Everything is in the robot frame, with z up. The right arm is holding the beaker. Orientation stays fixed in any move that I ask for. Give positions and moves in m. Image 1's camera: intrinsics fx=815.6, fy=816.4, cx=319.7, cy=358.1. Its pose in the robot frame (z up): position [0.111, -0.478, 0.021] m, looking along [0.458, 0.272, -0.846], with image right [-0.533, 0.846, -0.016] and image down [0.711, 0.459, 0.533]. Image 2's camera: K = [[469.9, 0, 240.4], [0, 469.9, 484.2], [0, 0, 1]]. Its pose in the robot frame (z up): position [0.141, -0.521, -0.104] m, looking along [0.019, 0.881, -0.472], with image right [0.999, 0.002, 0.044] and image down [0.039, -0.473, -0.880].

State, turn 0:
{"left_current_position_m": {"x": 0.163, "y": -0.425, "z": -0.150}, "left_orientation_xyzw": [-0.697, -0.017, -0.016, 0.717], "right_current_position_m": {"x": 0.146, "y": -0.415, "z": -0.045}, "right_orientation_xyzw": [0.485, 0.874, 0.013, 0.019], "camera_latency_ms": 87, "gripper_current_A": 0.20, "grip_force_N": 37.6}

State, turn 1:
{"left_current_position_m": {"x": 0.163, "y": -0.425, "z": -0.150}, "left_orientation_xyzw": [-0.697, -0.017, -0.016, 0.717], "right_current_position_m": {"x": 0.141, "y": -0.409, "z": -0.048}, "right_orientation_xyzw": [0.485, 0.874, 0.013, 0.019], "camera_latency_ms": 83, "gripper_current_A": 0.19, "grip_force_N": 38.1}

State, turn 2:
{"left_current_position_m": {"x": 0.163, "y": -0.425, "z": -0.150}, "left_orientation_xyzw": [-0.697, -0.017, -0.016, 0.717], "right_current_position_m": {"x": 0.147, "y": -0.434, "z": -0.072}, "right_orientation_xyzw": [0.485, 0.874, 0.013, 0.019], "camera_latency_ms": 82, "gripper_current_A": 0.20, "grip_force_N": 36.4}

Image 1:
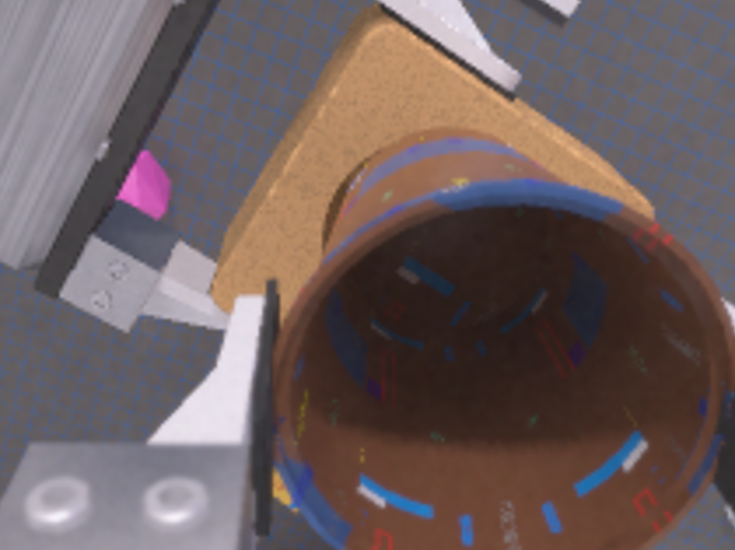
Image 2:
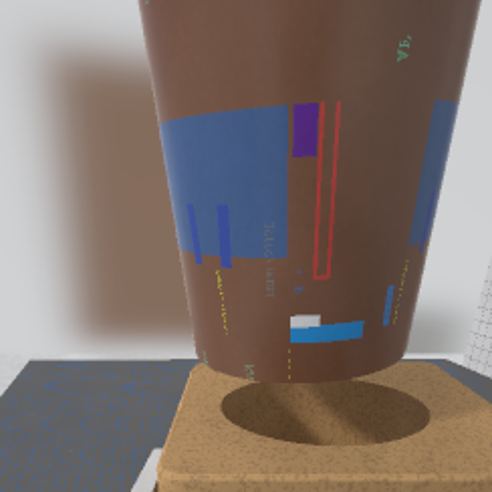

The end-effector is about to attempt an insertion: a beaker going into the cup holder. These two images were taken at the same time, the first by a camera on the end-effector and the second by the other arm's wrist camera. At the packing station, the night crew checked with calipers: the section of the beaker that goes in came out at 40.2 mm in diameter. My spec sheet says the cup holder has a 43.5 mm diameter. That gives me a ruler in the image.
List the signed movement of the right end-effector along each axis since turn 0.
{"x": 0.001, "y": -0.019, "z": -0.027}
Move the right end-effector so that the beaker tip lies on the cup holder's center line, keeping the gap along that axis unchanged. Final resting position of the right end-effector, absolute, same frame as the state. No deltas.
{"x": 0.153, "y": -0.432, "z": -0.072}
